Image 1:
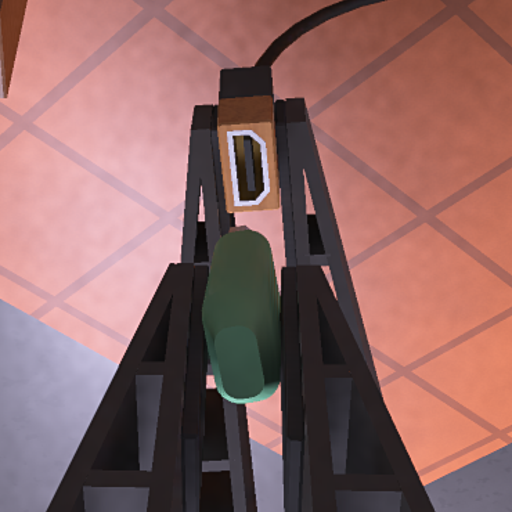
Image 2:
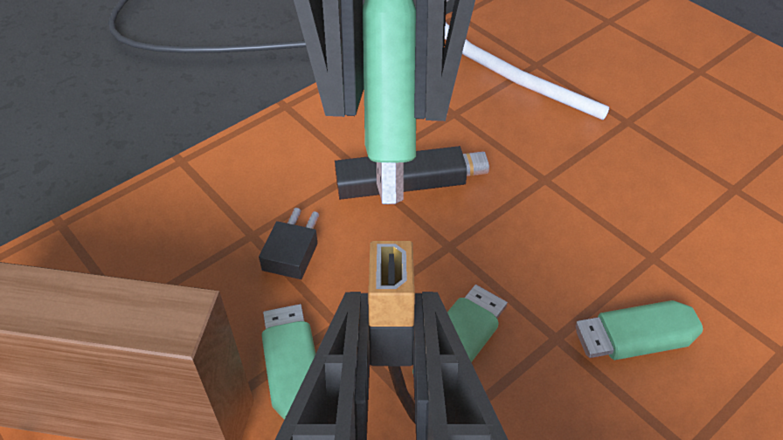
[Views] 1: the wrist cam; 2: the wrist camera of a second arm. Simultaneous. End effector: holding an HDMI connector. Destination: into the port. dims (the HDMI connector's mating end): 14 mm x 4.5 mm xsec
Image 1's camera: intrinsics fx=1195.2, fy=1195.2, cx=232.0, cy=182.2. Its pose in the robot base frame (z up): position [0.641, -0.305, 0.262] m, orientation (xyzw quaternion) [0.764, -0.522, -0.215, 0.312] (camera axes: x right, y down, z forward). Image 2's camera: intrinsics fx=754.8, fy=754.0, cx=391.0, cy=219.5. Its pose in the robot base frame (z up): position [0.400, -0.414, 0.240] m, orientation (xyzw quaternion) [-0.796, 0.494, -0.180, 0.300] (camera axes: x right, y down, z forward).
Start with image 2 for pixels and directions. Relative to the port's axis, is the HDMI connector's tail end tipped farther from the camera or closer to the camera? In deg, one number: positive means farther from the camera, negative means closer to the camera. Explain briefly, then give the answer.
If it were straight, the HDMI connector would be seen about 56° from end-on
It's seen about 73° from end-on
Its tail end leans 73 - 56 = 17° farther from the camera, so its tip points closer to the camera
So: 17
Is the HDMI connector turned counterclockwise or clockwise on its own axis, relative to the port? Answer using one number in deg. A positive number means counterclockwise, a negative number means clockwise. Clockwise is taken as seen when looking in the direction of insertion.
6
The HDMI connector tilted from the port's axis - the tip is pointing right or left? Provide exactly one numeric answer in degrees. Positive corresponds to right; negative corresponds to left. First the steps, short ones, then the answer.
Tip at (390, 194)
30 mm back along its center line: (388, 49)
If it were straight, that would be at (390, 61)
The difference has a component of 1.1 px left
At about 5.2 px/mm, that's 1.1 / 5.2 = 0.2 mm
Its tail end leans asin(0.2 / 30) = 0° that way
So: 0
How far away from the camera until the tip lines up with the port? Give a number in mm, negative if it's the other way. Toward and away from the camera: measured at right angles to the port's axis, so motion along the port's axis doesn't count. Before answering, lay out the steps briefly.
Image 2: tip at (390, 194), port at (391, 265)
Image 1: tip at (249, 262), port at (249, 168)
Let g be the gap along the axis, d the offset away from image 2's camera, and s the offset to the right in image 2
s ≈ -0.3 mm
In image 2 it looks 15.1 mm out along the axis: 0.77 g + 0.63 d = 15.1
In image 1 it looks 16.5 mm out along the axis: 0.51 g - 0.86 d - 0.08 s = 16.5
Solving: g = 23.8 mm, d = -5.1 mm
So: 5.1
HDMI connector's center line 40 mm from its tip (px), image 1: (240, 352)
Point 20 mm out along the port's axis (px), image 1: (249, 226)
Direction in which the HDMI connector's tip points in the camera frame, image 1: [0.05, -0.25, 0.97]
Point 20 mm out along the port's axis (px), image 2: (391, 195)
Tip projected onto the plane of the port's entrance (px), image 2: (390, 280)
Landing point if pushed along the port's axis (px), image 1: (250, 191)
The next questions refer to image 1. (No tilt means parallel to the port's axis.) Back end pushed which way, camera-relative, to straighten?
Away from the camera.
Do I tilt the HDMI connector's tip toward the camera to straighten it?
Yes.
